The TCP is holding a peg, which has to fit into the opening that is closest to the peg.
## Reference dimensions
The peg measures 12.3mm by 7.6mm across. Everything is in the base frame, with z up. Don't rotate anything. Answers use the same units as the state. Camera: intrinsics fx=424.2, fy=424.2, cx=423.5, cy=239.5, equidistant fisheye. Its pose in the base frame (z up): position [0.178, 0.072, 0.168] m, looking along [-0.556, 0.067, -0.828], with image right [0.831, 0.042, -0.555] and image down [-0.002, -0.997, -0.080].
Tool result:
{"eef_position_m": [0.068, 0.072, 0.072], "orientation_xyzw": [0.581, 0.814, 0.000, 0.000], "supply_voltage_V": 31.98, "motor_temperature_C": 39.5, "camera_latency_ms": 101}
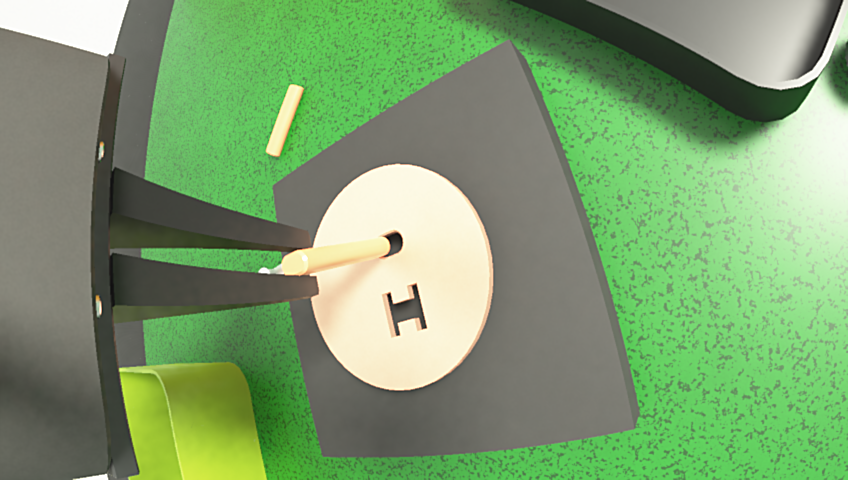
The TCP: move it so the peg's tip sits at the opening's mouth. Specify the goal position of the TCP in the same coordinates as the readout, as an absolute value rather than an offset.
[0.072, 0.073, 0.070]
